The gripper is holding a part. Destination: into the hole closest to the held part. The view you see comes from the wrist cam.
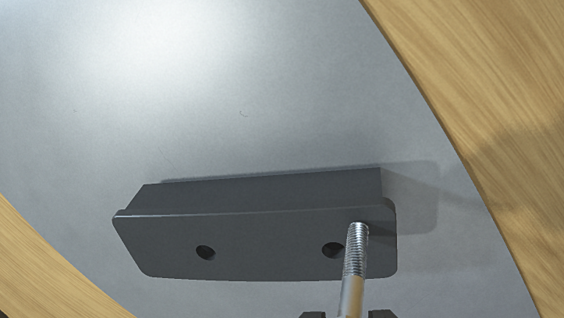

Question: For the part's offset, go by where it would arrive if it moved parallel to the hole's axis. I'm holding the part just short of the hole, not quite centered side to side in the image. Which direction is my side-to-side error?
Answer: Rightward.
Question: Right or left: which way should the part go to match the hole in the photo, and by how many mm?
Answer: Left, 7 mm
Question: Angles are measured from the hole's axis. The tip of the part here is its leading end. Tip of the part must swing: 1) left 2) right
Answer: 1
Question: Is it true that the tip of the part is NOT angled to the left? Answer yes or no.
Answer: yes
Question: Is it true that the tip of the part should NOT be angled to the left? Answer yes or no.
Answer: no
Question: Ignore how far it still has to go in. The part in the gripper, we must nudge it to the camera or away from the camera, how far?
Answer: Away from the camera, 10 mm.
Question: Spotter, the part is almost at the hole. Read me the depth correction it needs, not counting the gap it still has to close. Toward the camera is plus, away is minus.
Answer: -10 mm
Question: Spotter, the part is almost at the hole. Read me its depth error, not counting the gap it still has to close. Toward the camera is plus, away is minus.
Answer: +10 mm
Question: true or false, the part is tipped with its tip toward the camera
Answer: true
